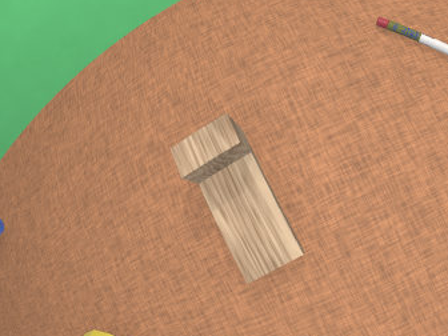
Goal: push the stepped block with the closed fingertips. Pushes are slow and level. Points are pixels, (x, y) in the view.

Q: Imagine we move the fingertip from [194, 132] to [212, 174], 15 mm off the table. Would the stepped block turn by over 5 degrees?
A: Yes
